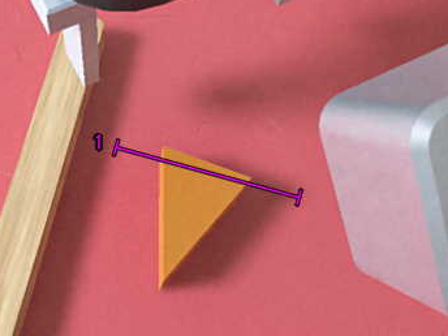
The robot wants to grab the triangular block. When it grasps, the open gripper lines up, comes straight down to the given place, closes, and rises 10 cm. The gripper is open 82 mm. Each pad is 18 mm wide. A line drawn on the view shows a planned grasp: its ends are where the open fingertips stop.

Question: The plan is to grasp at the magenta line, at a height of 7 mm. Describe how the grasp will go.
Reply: It's held firmly, and lifts cleanly.
